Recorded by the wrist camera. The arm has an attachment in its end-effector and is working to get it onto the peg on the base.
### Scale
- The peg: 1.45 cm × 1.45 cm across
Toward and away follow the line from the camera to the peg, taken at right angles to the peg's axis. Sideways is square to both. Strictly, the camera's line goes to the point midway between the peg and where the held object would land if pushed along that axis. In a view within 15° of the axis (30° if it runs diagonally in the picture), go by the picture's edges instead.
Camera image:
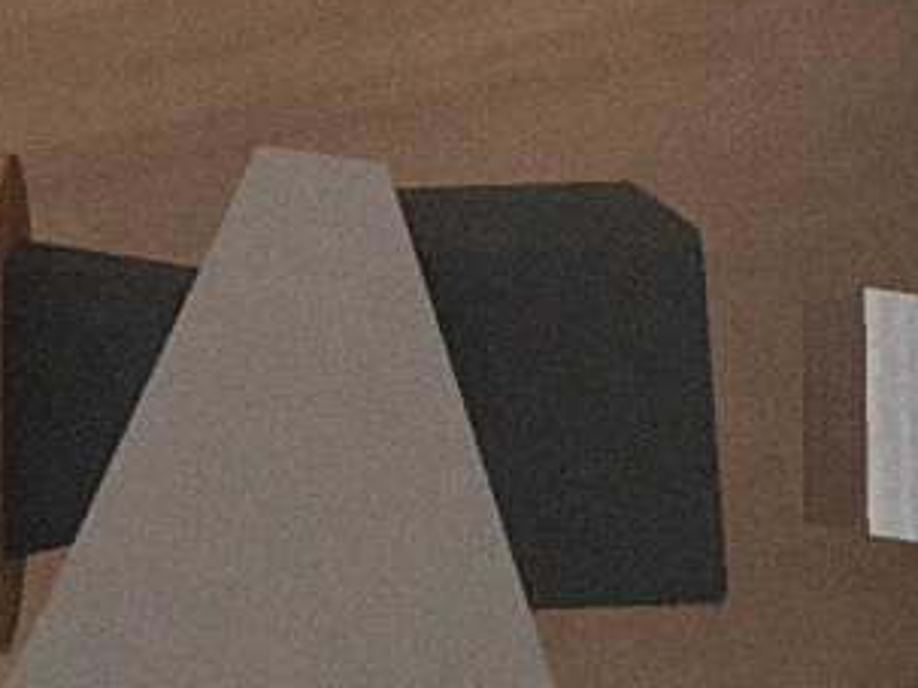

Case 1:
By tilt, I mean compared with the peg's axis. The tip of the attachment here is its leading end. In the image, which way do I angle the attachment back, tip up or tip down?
Tip down
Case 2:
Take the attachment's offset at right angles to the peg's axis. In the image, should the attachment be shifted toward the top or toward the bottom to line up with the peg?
Toward the bottom
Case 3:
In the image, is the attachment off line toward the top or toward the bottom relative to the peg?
Toward the top
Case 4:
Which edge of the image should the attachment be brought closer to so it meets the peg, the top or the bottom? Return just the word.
bottom
